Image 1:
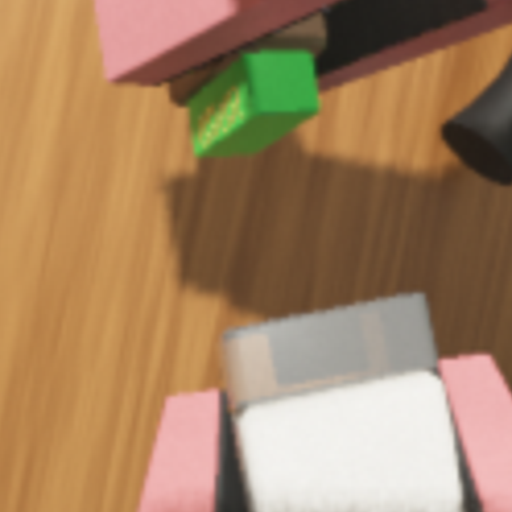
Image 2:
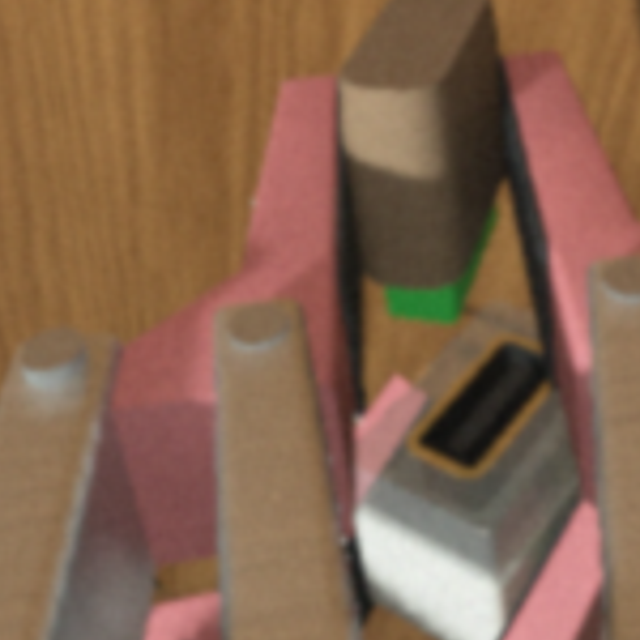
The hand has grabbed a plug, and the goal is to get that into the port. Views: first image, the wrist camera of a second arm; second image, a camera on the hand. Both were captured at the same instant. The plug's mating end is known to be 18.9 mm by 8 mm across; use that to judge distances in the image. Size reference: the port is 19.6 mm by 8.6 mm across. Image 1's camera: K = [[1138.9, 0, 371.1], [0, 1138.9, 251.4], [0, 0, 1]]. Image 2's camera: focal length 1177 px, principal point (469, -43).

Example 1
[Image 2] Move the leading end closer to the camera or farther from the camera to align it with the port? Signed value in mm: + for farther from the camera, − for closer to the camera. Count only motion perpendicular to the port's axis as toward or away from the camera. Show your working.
Image 2: leading end at (445, 263), port at (490, 401)
Image 1: leading end at (255, 136), port at (309, 319)
Let g be the gap along the axis, d the offset away from image 2's camera, and s the offset to the right in image 2
s ≈ -3.1 mm
In image 2 it looks 14.8 mm out along the axis: 0.71 g + 0.7 d + 0.01 s = 14.8
In image 1 it looks 21.0 mm out along the axis: 1.0 g - 0.03 d - 0.03 s = 21.0
Solving: g = 20.9 mm, d = 0.0 mm
Final answer: 0.0

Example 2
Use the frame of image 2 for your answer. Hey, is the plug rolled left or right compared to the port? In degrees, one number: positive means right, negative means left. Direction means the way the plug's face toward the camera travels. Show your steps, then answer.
Across its leading end, its midline runs from (411, 260) to (480, 267)
Matched to the port, that would run from (417, 252) to (475, 275)
So it's rolled about 20° right
Final answer: 20

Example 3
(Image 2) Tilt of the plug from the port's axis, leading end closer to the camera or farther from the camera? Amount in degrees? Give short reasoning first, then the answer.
If it were straight, the plug would be seen about 52° from end-on
It's seen about 51° from end-on
Its back end leans 52 - 51 = 1° closer to the camera, so its leading end points farther from the camera
Final answer: farther, 1°

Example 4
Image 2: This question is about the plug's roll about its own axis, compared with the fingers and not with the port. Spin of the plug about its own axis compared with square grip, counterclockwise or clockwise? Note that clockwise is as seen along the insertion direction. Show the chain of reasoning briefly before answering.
Across its leading end, its midline runs from (411, 260) to (480, 267)
Square in the fingers, that would run from (410, 268) to (481, 259)
So it's rolled about 20° clockwise
Final answer: clockwise
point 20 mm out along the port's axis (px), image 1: (275, 145)
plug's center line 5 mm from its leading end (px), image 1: (248, 92)
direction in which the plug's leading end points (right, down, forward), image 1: [0.18, 0.98, -0.09]
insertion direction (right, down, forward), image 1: [0.20, 0.98, -0.09]
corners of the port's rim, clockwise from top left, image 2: (505, 338), (563, 361), (473, 473), (411, 443)
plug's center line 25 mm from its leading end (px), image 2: (423, 69)
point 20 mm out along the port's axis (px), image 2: (473, 265)
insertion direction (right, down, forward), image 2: [0.10, 0.91, 0.40]
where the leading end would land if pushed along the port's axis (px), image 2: (464, 406)
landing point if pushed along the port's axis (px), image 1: (291, 322)

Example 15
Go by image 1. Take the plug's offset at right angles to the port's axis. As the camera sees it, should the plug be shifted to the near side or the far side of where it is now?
the far side

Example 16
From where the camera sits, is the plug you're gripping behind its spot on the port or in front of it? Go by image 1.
In front
